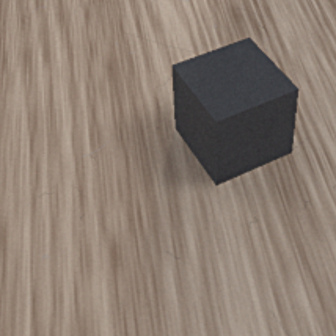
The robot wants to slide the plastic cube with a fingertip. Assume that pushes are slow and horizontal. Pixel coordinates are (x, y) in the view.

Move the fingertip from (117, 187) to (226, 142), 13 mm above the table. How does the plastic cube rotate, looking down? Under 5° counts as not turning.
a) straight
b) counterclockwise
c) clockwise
b
